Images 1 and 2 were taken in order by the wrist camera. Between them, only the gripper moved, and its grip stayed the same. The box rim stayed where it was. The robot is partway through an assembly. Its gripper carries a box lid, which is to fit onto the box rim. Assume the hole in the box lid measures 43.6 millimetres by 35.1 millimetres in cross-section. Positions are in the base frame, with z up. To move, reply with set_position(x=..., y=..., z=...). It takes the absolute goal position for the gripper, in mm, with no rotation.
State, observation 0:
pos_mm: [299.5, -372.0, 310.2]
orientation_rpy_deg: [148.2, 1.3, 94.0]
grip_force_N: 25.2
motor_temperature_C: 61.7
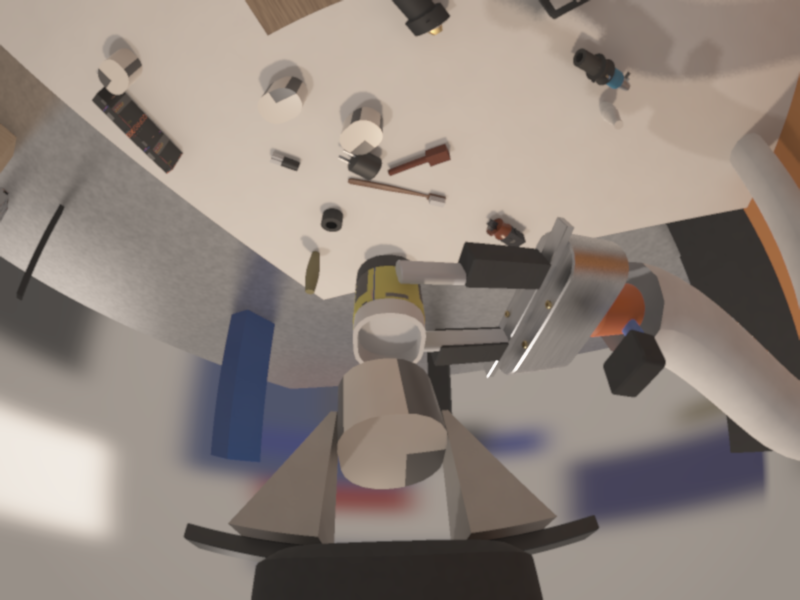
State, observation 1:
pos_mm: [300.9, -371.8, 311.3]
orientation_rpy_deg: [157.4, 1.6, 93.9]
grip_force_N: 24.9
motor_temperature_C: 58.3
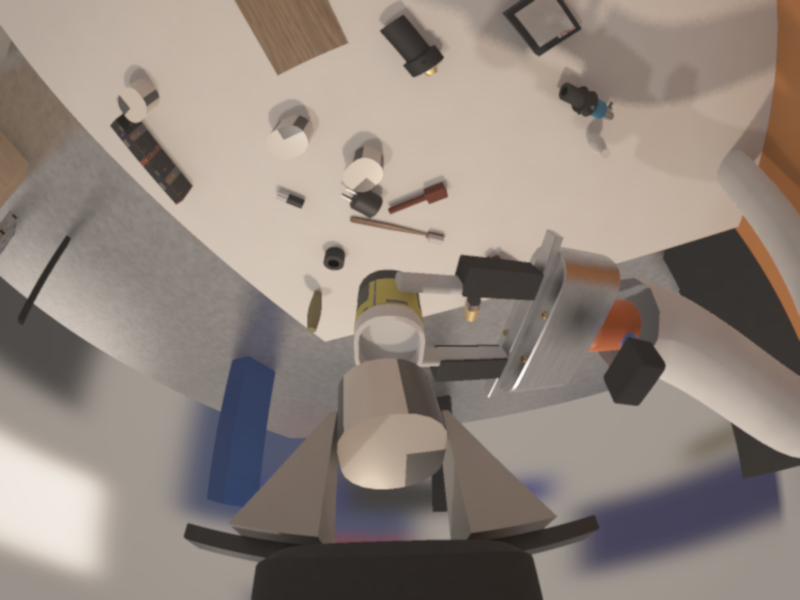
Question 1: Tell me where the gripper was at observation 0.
[299.5, -372.0, 310.2]
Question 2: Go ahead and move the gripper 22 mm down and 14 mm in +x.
set_position(x=314.9, y=-371.8, z=289.3)
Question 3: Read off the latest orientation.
[157.4, 1.6, 93.9]
